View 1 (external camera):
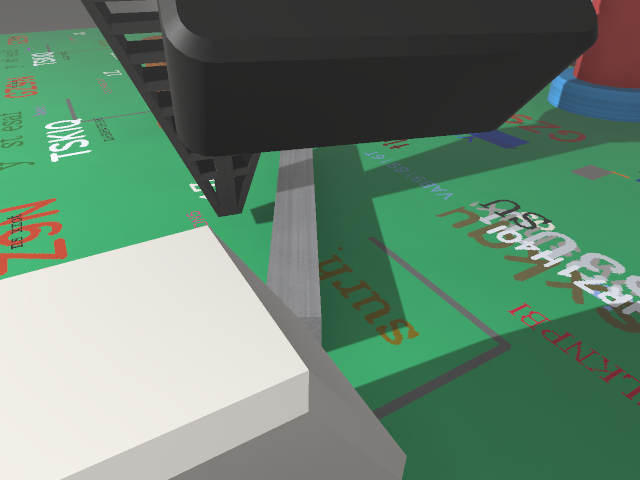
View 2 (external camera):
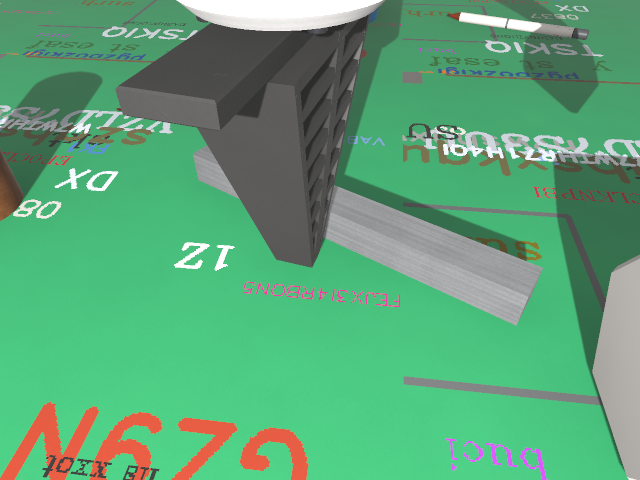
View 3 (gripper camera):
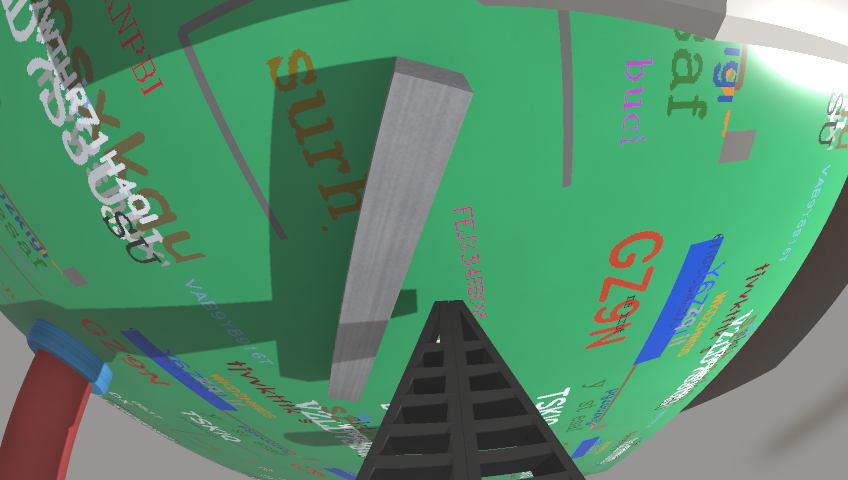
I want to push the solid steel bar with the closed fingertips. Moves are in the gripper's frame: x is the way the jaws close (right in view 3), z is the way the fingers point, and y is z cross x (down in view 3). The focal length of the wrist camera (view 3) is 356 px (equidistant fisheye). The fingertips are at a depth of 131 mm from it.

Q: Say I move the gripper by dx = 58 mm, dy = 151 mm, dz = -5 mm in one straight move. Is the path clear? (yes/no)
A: yes

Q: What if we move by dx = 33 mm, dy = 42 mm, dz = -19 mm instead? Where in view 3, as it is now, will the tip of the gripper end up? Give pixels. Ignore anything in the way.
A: (521, 395)

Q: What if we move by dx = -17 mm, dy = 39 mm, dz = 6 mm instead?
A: (407, 351)

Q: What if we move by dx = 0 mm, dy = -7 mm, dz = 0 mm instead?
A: (448, 301)
